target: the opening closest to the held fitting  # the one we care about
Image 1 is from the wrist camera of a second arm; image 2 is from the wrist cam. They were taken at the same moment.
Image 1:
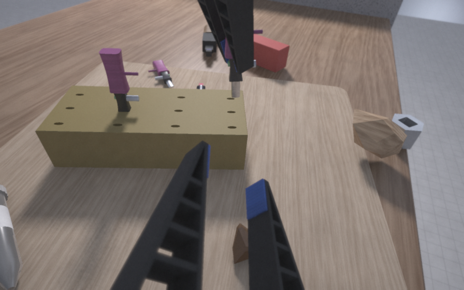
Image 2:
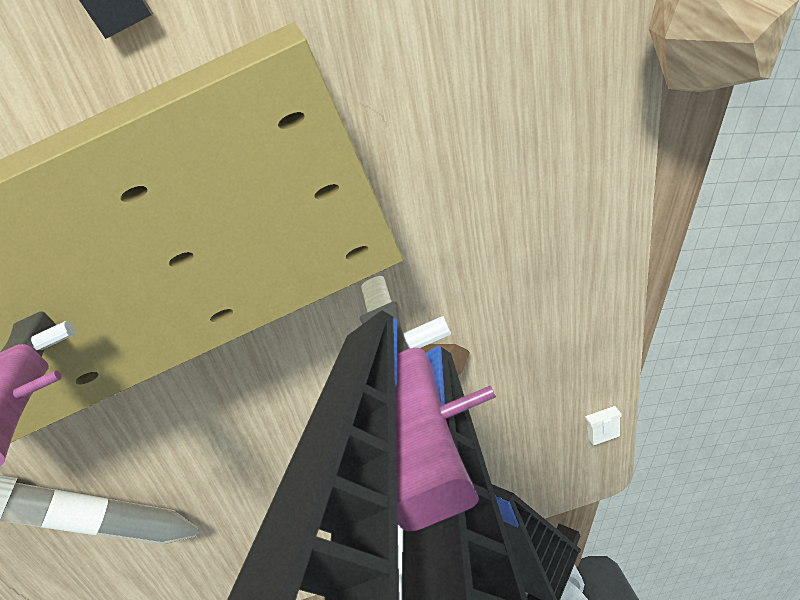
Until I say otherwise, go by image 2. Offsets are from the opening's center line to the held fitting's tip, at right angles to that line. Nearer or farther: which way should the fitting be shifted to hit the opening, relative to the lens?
Farther
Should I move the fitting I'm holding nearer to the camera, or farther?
I should move it farther.
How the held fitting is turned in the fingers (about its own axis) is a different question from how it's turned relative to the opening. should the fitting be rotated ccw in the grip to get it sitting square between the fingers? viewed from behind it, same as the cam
yes
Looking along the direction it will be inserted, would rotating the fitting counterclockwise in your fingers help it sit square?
Yes
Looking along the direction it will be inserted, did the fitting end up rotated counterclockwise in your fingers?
No
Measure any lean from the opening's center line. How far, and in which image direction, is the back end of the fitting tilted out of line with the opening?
3° to the left
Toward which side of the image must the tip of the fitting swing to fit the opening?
Left
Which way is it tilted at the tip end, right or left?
right
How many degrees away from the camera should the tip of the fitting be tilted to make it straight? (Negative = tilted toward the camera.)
5°
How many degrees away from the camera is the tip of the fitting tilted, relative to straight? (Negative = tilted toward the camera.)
-5°
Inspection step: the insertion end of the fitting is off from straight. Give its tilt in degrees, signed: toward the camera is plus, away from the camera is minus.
5°
